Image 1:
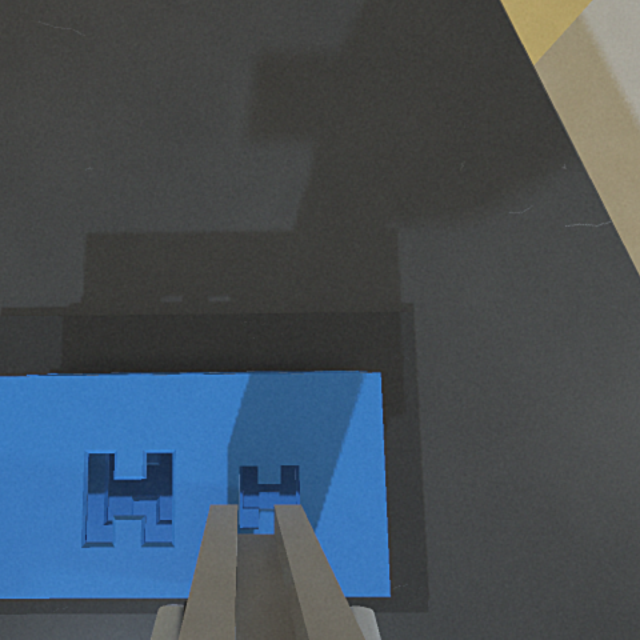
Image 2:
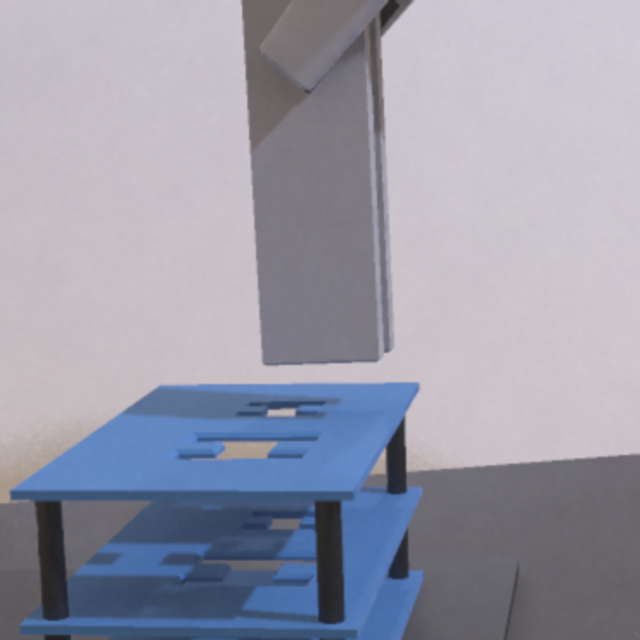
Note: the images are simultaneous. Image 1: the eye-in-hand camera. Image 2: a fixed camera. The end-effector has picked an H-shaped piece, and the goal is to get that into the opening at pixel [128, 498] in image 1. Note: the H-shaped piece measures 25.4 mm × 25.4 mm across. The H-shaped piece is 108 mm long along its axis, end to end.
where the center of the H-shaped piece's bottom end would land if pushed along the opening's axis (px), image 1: (256, 540)
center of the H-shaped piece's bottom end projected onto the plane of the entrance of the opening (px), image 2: (331, 411)
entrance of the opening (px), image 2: (245, 445)
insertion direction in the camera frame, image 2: [0.04, 0.97, 0.23]
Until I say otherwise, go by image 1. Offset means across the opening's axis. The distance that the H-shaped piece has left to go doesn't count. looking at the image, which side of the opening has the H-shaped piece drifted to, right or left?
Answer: right
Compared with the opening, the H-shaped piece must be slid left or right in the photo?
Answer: Left
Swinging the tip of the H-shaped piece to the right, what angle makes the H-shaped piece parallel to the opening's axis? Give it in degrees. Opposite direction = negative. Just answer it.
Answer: +2
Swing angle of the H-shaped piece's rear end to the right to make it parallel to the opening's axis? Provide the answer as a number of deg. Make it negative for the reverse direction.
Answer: -2
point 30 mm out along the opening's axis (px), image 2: (239, 297)
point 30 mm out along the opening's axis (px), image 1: (103, 523)
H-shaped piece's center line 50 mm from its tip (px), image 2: (318, 126)
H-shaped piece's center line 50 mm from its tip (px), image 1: (261, 622)
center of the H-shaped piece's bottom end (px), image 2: (330, 357)
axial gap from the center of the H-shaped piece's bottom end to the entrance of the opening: 12 mm
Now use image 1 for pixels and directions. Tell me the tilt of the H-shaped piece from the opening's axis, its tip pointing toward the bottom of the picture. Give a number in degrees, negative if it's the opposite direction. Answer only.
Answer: +1
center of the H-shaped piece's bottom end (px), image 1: (255, 552)
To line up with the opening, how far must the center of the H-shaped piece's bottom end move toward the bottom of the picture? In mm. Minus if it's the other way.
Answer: -12
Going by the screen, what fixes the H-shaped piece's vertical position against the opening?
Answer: Bring it higher
